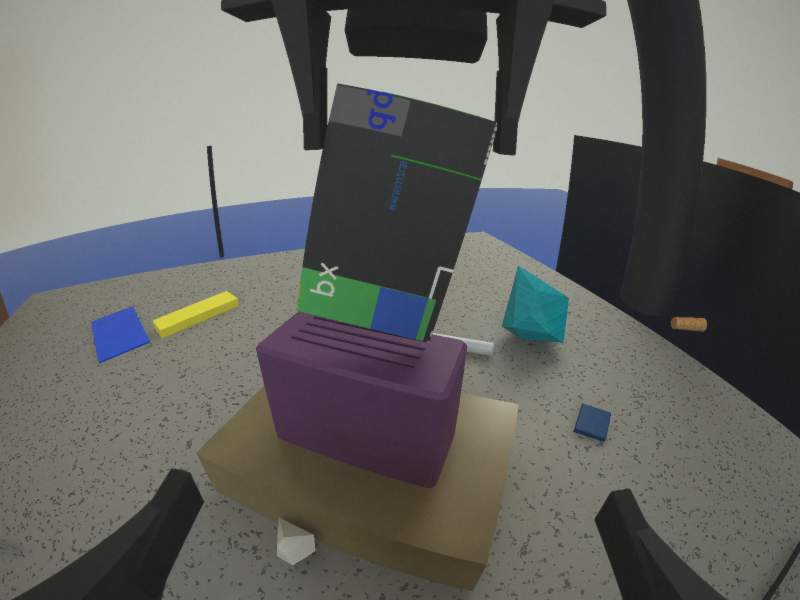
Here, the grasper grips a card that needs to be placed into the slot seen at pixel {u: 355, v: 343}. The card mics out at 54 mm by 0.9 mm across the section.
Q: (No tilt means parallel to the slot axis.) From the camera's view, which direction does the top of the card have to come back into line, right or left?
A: Left
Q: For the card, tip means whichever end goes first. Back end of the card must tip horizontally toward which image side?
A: Left
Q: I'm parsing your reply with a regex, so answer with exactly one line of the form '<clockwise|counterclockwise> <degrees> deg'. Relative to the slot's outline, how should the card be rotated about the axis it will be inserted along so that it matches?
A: clockwise 17 deg
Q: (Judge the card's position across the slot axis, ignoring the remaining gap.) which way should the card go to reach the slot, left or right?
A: left
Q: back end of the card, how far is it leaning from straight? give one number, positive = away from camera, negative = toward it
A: -2°
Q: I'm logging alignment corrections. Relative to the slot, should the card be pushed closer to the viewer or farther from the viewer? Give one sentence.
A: It should be pushed farther from the viewer.
